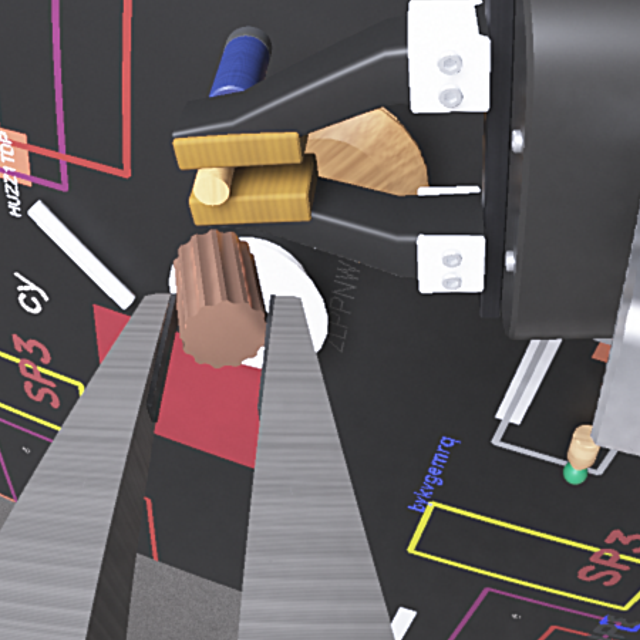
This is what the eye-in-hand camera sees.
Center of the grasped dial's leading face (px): (214, 263)
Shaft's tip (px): (211, 191)
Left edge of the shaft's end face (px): (193, 187)
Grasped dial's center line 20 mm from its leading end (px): (224, 325)
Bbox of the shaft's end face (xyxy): [193, 176, 228, 205]
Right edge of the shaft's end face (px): (228, 194)
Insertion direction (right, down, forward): [-0.02, -0.72, 0.69]
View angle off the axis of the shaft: 38°
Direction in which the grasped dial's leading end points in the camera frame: [-0.25, -0.66, 0.71]
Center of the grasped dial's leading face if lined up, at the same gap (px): (192, 269)
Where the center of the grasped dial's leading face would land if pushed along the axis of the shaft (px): (230, 185)
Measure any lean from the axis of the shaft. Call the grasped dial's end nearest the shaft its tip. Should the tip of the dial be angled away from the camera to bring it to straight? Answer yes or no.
no
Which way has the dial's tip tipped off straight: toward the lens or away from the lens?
Away from the lens, by 7°.
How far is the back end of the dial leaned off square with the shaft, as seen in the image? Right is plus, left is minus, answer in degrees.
12°
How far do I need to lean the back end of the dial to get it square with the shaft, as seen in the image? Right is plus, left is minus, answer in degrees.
-12°
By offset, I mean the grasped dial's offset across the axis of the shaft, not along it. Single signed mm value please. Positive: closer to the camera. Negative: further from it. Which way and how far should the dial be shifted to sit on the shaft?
-3
